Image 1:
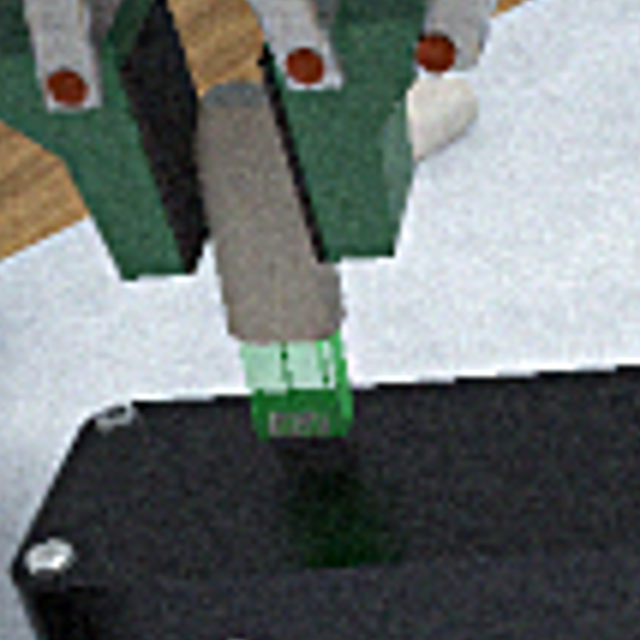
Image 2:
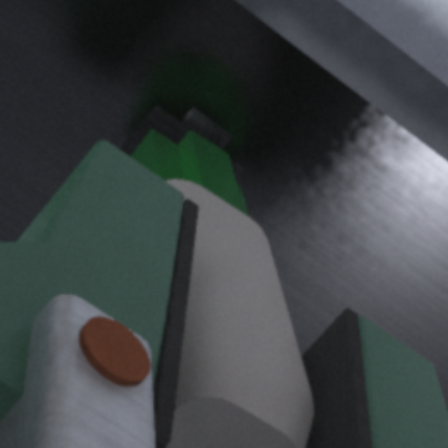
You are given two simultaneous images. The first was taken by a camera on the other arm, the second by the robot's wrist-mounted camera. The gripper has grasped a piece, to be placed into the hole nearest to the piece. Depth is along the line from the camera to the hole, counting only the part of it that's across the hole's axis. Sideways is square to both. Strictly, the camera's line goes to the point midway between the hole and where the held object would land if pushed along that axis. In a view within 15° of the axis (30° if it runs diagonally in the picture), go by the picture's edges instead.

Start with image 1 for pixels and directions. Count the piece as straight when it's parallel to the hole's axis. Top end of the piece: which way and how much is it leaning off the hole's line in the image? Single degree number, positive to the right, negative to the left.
5°
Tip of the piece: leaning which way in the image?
Left
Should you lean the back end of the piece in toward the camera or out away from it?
toward
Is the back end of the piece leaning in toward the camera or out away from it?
away
